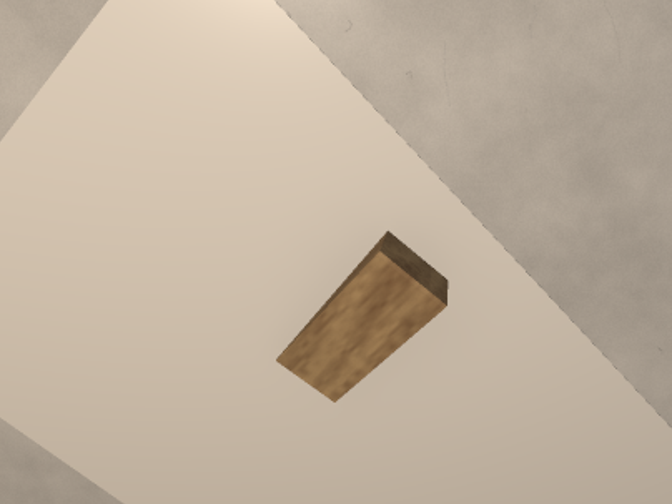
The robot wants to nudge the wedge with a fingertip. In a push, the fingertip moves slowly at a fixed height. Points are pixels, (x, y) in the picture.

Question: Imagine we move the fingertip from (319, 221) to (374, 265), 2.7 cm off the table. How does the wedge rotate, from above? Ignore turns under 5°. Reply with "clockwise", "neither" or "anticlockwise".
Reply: clockwise
